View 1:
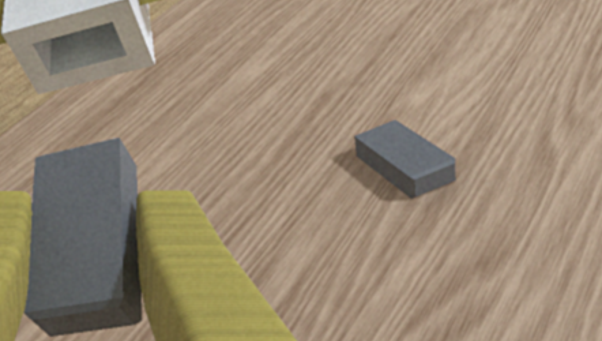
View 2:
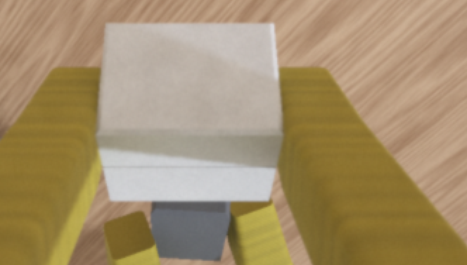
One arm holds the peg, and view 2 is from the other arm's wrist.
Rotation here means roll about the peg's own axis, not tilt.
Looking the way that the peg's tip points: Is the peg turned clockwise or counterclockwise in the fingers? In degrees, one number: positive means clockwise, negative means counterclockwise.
-22.3
